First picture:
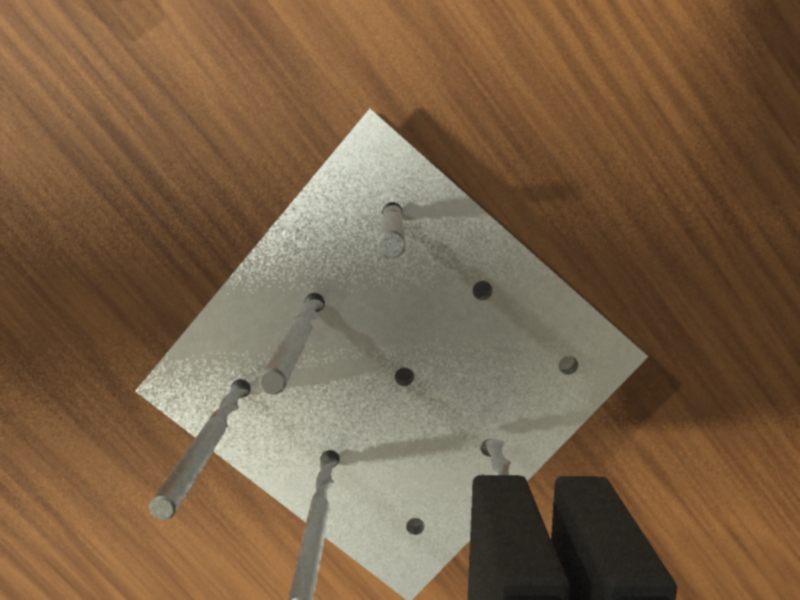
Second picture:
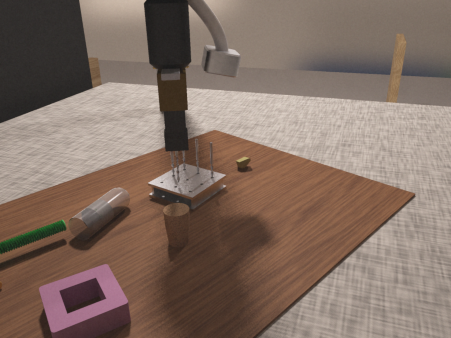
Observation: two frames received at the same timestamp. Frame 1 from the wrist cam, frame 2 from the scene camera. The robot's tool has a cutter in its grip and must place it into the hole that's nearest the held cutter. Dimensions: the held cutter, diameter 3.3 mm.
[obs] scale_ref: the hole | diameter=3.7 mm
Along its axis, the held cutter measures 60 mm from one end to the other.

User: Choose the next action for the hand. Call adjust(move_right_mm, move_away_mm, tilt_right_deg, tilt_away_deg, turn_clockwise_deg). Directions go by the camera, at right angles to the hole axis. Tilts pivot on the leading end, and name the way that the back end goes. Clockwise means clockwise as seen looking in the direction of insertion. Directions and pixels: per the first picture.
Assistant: adjust(-1.1, 3.4, 1, 1, 0)
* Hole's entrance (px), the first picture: [490, 447]
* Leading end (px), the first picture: [495, 443]
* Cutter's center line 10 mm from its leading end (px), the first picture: [502, 467]
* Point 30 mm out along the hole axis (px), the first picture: [517, 531]
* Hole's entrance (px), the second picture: [175, 186]
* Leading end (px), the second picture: [178, 181]
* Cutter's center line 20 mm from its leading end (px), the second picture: [177, 165]
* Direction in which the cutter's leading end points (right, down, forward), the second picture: [0.01, 0.92, 0.40]
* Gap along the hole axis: 6.1 mm
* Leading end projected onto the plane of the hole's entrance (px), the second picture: [178, 186]
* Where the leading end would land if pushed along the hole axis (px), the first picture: [490, 429]
